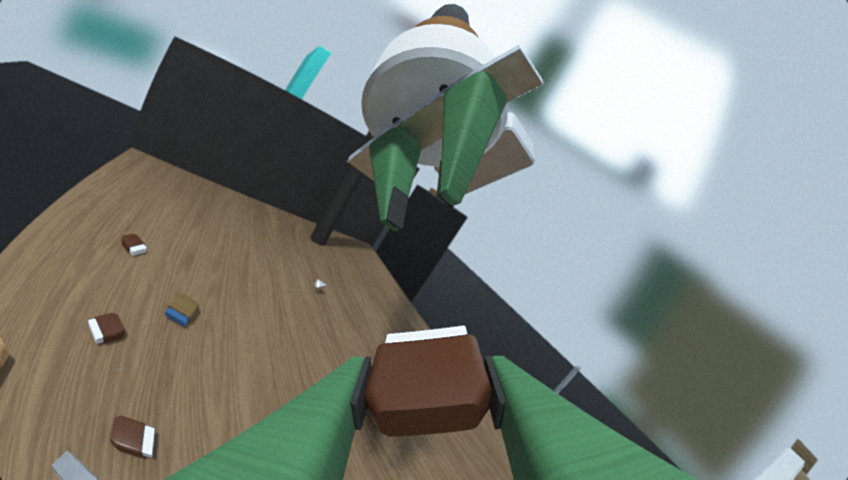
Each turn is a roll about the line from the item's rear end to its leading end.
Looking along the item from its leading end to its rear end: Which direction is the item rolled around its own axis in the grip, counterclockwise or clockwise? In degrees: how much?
6.7 degrees clockwise
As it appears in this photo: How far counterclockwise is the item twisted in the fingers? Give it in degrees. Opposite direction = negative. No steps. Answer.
6.7
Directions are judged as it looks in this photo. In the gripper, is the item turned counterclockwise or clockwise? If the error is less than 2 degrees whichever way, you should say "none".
Counterclockwise
